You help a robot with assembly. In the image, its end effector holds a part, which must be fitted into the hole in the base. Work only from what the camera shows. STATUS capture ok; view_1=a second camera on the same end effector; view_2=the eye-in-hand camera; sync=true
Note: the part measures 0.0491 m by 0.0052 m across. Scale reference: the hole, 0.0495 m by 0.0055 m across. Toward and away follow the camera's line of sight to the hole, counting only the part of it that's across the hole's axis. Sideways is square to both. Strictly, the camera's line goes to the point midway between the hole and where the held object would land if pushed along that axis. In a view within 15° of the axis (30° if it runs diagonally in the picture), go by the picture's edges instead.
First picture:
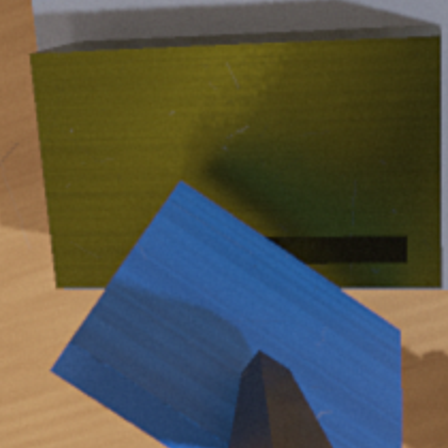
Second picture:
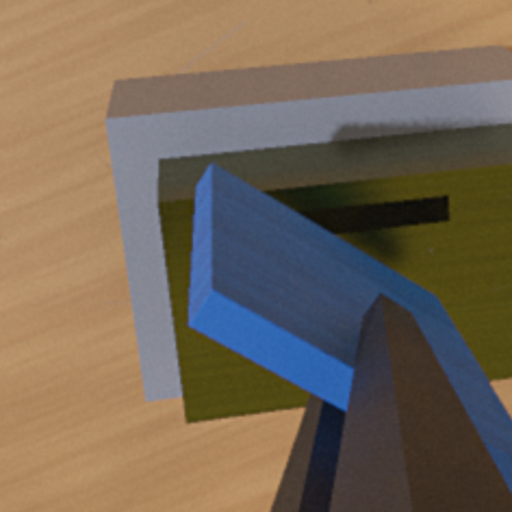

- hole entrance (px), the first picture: (279, 250)
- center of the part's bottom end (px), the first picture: (284, 266)
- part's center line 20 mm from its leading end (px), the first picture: (272, 309)
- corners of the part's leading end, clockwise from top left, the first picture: (180, 180), (400, 329), (384, 349), (166, 202)
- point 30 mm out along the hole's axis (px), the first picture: (253, 299)
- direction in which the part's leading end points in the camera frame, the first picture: [0.14, -0.36, 0.92]
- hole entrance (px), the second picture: (325, 222)
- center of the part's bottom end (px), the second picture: (319, 242)
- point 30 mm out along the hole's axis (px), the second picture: (350, 282)
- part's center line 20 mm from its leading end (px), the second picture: (331, 277)
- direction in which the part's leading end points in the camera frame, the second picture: [-0.14, -0.25, 0.96]
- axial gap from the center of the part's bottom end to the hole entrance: 1.06 cm
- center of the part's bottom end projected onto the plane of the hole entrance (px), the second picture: (312, 223)
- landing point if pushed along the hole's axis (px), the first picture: (291, 250)
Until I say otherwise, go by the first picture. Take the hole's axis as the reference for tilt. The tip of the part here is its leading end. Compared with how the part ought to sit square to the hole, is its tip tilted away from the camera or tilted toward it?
Toward it
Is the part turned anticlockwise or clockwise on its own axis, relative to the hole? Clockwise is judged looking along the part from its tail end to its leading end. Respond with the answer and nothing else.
clockwise
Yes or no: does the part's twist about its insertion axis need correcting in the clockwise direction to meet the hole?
No
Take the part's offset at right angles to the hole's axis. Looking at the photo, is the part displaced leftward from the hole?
No
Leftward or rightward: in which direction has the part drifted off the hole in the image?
Rightward
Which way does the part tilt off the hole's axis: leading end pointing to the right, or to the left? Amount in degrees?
4° left
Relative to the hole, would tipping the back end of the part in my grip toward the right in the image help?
No
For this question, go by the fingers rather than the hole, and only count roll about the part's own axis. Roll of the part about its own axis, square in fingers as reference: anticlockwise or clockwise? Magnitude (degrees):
0°
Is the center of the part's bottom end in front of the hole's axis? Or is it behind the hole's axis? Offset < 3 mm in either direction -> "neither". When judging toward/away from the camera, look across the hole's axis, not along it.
neither
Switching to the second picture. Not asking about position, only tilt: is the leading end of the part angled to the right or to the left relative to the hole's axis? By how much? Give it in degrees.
1° right
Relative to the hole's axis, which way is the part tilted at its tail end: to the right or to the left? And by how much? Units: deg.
1° left
